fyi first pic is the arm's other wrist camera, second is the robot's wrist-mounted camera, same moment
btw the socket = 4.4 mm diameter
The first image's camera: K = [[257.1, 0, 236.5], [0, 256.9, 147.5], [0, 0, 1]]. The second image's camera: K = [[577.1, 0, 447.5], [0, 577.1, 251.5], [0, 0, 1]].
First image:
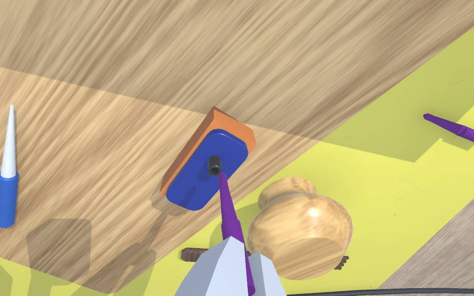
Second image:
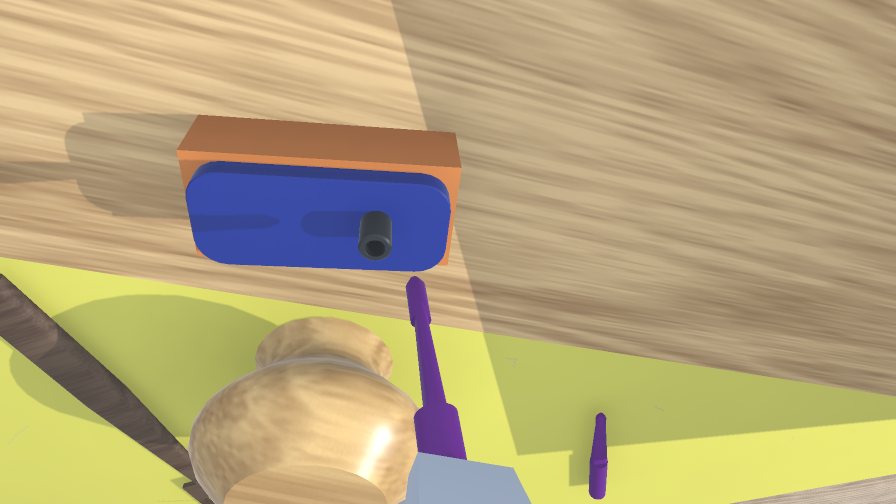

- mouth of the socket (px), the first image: (214, 171)
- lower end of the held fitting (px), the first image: (221, 173)
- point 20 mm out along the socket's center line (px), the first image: (214, 199)
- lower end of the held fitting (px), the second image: (414, 279)
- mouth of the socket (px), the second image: (375, 248)
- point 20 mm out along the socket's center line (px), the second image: (371, 315)
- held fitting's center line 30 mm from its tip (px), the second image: (435, 410)
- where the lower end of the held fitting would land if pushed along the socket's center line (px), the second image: (413, 245)
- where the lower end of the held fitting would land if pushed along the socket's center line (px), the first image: (221, 159)
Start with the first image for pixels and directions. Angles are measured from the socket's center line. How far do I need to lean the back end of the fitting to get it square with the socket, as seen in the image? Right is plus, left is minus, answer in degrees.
-5°
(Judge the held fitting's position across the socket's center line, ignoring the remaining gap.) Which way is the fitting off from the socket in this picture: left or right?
right
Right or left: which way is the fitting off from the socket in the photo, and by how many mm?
Right, 3 mm
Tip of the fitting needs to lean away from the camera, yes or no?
No
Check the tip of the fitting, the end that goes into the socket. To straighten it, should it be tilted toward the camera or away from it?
Toward the camera
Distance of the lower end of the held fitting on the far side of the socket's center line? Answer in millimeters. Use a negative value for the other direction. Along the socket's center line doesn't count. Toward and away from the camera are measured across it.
-7
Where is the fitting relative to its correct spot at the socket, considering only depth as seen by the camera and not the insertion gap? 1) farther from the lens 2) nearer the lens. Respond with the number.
2
